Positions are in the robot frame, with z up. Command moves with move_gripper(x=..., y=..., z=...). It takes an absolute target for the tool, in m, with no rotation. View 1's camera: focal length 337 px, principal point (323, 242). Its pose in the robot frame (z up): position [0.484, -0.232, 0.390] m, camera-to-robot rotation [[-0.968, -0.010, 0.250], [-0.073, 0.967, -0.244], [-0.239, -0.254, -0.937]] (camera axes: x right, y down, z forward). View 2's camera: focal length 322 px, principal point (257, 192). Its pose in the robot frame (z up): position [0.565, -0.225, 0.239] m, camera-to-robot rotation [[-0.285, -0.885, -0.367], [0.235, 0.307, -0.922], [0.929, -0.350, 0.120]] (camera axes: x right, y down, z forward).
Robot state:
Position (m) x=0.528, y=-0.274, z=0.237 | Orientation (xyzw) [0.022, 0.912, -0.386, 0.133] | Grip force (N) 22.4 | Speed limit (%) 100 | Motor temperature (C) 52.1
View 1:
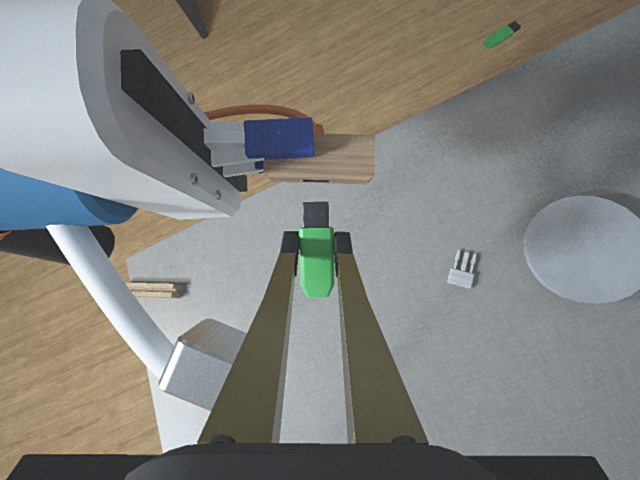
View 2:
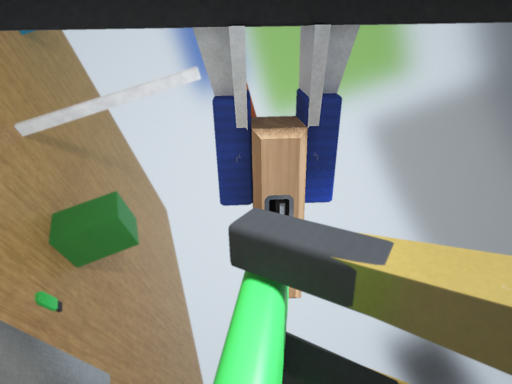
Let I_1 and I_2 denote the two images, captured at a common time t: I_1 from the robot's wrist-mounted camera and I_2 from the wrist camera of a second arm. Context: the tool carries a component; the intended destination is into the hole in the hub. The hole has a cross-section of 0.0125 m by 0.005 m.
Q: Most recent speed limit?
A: 100%
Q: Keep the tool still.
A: move_gripper(x=0.528, y=-0.274, z=0.237)
